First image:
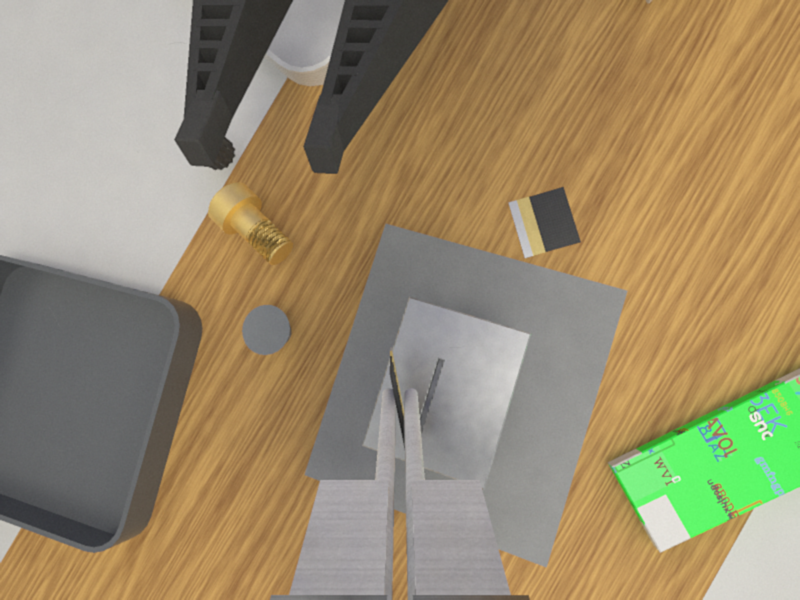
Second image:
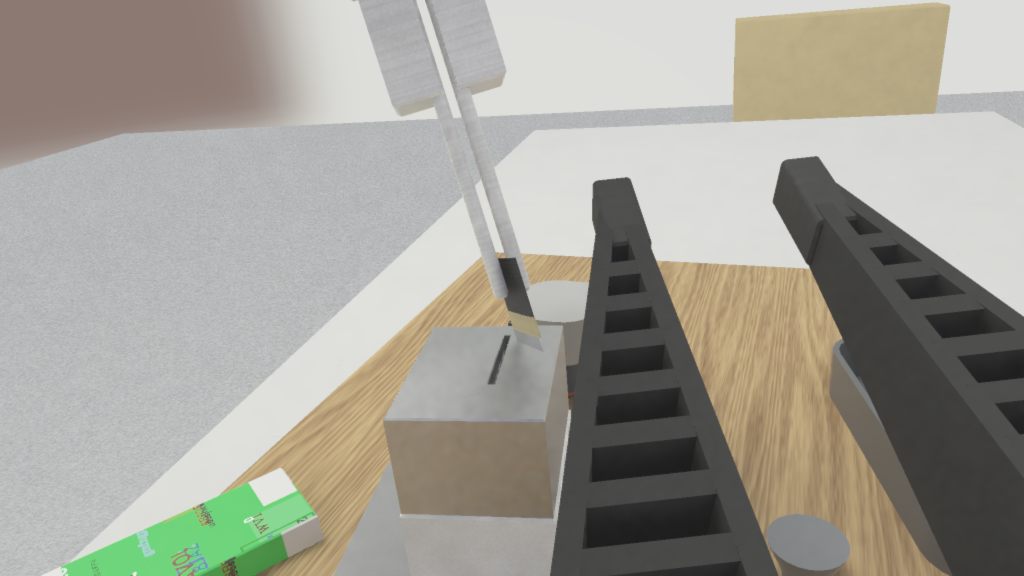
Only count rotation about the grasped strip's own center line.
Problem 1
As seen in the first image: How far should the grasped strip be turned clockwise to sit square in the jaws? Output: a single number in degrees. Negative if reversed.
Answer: 11
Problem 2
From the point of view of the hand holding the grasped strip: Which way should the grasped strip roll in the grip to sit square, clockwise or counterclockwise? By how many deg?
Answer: Clockwise, 11 degrees
